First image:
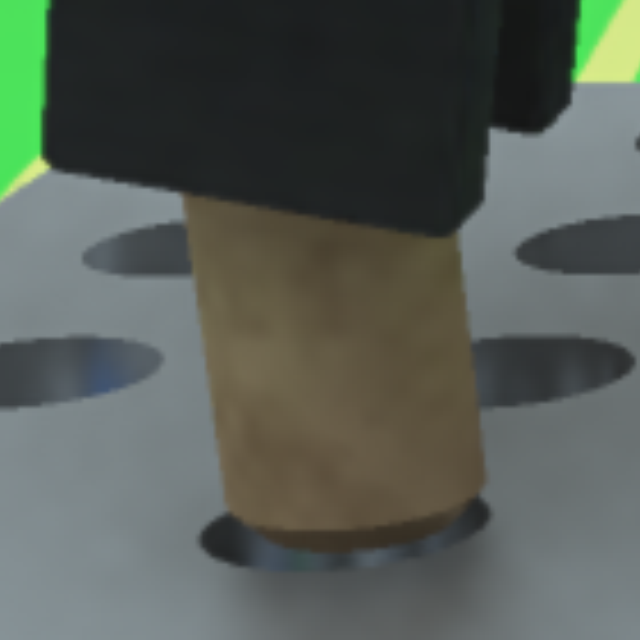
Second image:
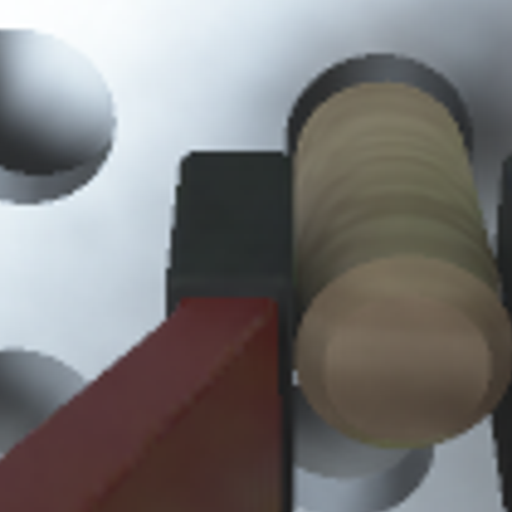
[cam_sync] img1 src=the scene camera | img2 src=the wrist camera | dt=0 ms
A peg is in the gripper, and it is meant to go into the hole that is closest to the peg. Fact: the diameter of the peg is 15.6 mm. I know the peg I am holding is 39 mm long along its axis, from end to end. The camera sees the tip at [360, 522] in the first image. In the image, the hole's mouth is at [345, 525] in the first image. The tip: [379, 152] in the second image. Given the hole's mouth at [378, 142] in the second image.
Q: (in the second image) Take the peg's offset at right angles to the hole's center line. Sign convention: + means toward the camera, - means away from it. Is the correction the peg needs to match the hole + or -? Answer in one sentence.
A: The correction is +.
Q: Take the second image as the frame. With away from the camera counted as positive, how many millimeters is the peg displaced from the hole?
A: 0.9 mm
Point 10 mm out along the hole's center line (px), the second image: [384, 186]
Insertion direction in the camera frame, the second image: [0.00, -0.37, 0.93]
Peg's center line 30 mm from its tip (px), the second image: [398, 306]
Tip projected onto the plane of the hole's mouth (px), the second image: [379, 152]
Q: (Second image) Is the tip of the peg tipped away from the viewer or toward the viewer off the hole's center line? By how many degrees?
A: 0°
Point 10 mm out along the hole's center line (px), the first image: [324, 363]
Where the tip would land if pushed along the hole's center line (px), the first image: [360, 524]
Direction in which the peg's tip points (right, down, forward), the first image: [0.05, 0.90, 0.43]
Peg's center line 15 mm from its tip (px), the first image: [329, 277]
